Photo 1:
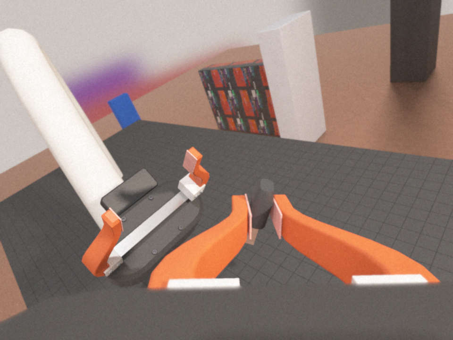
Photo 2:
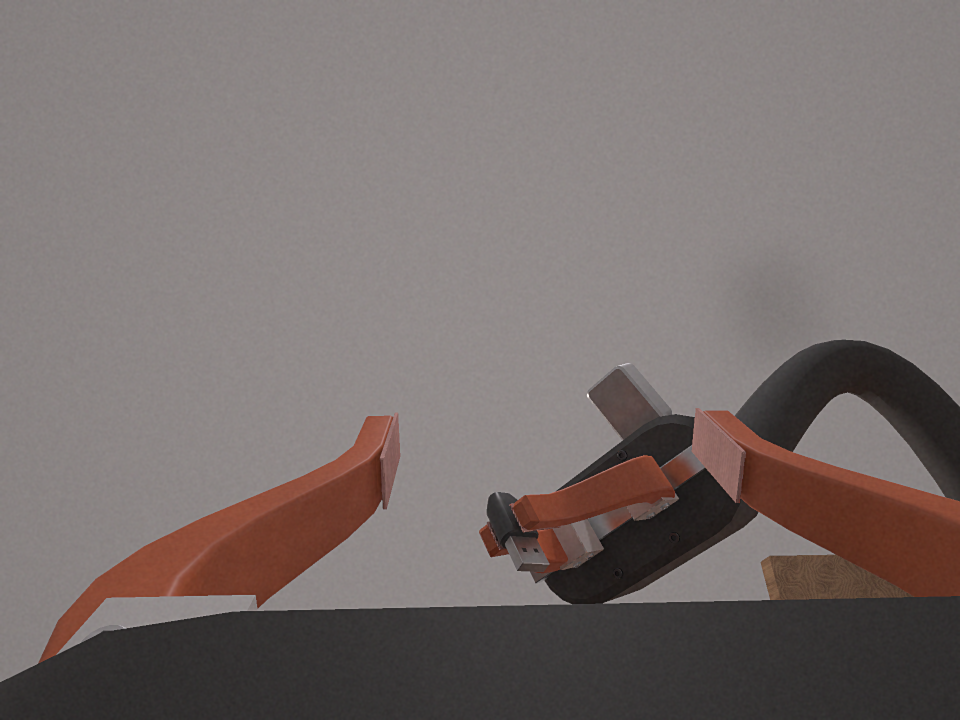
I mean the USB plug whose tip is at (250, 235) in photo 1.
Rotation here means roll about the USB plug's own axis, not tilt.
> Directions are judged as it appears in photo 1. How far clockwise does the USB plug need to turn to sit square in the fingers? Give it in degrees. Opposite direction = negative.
-11
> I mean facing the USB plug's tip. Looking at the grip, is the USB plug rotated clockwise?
No
